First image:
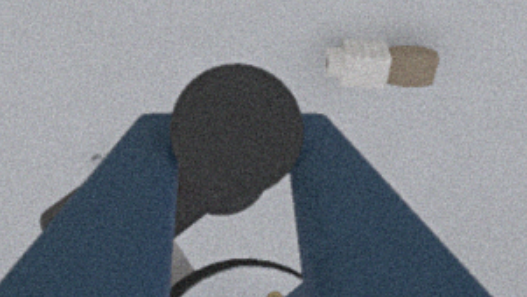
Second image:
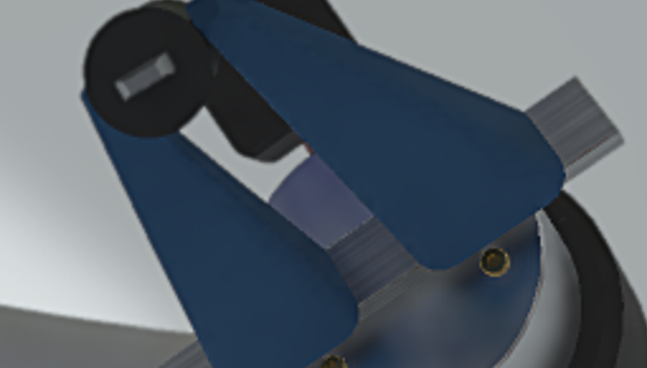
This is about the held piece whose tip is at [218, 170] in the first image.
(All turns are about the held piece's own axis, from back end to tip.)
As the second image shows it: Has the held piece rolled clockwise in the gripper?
yes

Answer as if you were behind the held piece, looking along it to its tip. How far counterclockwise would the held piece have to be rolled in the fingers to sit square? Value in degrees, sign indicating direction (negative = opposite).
-7.3

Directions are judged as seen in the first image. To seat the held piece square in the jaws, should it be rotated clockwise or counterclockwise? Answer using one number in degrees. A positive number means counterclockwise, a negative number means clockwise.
-7.3

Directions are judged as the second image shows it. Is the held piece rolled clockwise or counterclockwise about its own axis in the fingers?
clockwise
